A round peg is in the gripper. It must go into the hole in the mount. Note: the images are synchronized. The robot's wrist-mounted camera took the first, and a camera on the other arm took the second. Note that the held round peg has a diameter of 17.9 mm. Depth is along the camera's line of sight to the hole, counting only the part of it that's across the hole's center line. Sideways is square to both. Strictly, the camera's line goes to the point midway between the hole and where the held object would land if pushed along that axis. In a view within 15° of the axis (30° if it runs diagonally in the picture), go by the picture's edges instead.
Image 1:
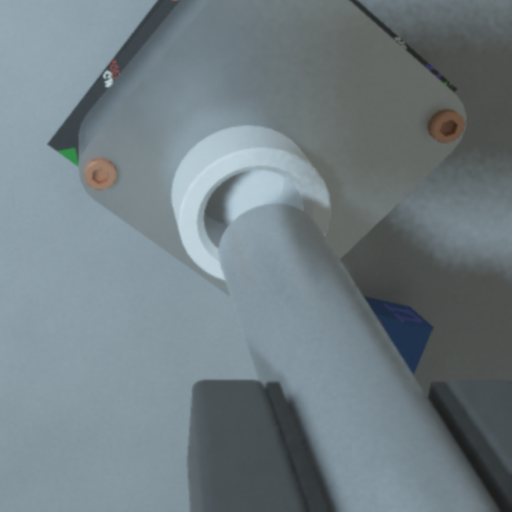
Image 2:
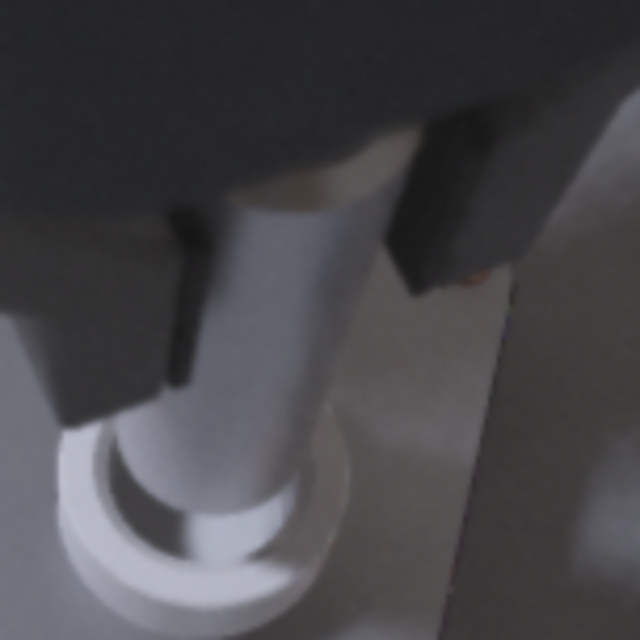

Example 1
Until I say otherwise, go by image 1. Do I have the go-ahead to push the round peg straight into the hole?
Yes. It's lined up and straight, so push it straight in.
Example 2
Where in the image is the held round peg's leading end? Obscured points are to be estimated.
(267, 244)
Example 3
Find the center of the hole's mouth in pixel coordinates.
(255, 219)
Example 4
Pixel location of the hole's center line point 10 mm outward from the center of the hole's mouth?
(267, 245)
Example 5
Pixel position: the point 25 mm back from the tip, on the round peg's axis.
(308, 329)
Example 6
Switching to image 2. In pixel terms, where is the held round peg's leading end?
(210, 431)
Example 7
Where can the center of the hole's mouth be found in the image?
(203, 467)
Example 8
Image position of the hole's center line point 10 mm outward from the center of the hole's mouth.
(211, 433)
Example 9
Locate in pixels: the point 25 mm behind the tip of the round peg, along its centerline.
(233, 333)
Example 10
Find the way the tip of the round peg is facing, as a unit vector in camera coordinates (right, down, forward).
[0.05, 0.39, 0.92]
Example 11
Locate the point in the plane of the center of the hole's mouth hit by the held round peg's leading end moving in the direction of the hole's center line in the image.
(203, 465)
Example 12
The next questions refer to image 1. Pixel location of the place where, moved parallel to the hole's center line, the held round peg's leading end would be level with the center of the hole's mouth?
(255, 218)
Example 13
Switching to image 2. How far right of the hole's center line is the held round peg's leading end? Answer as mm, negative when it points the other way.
-0.1
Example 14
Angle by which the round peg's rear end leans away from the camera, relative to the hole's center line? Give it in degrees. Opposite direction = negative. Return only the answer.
0
